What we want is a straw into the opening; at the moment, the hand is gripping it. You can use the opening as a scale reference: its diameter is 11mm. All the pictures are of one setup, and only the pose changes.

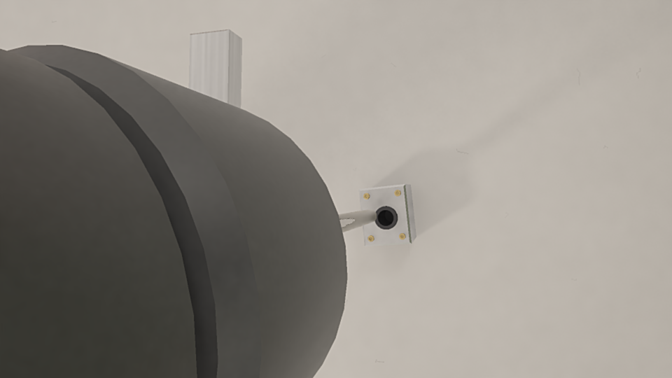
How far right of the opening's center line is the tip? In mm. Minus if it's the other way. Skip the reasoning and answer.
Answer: -7.0
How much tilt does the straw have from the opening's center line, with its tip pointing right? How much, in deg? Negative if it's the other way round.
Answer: 0
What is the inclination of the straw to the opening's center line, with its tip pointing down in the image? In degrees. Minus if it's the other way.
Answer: 1
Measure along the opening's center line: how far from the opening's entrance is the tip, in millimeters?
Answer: Hard to tell from nearly end-on: probably 8 to 34 mm. A side view would settle it.

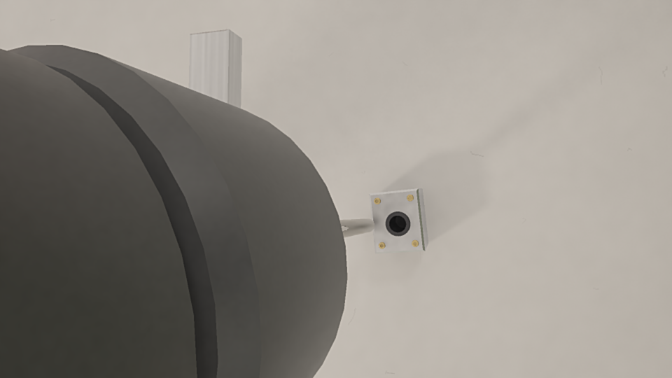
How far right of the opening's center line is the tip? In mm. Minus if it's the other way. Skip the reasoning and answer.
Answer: -17.5
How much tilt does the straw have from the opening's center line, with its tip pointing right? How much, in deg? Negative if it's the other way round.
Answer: -1
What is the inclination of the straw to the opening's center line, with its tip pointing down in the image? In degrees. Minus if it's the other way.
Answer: 4
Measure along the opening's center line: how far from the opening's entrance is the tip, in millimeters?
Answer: Hard to tell from nearly end-on: probably 0 to 24 mm. A side view would settle it.

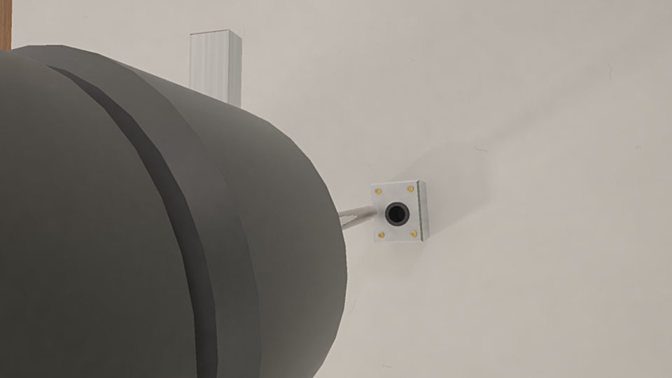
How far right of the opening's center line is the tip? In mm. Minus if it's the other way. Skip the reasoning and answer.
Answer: -14.4
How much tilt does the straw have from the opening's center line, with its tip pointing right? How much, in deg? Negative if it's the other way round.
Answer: -3
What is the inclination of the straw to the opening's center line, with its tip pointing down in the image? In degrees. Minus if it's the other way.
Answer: -2
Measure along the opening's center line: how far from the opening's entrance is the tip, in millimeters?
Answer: Hard to tell from nearly end-on: probably 2 to 27 mm. A side view would settle it.
